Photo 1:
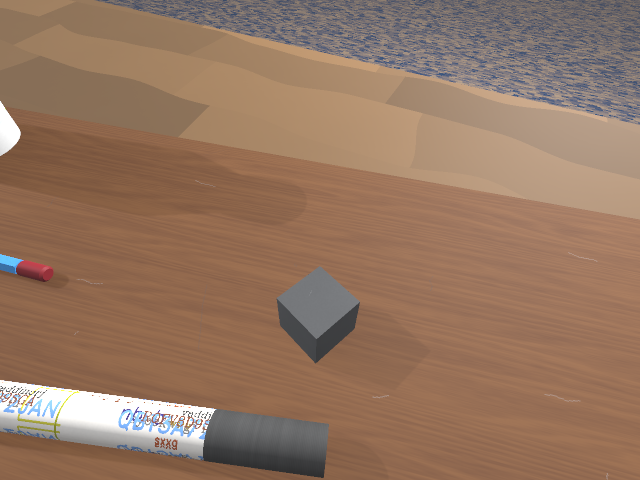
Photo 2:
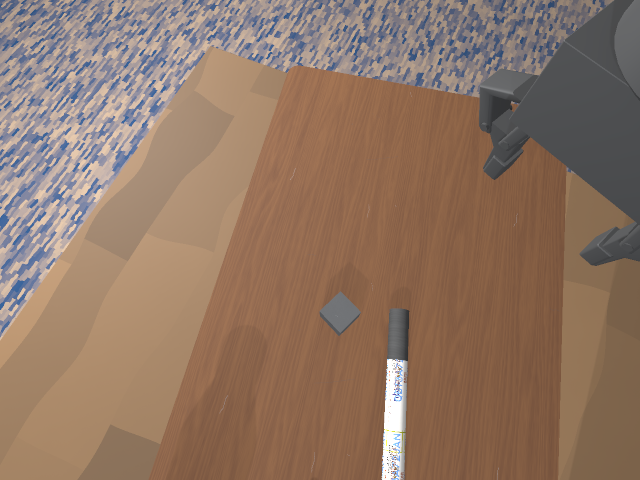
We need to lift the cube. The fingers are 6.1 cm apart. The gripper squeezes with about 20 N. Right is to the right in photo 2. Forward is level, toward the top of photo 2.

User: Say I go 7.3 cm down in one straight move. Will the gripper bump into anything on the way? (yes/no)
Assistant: no
